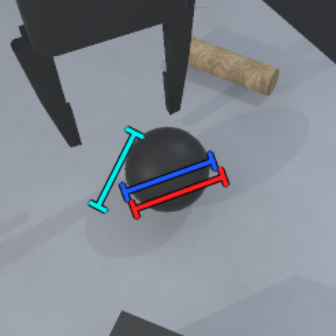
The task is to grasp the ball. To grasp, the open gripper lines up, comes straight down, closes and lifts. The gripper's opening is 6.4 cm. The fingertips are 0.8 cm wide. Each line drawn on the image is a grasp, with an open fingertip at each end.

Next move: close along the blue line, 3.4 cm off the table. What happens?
It's held firmly, and lifts cleanly.
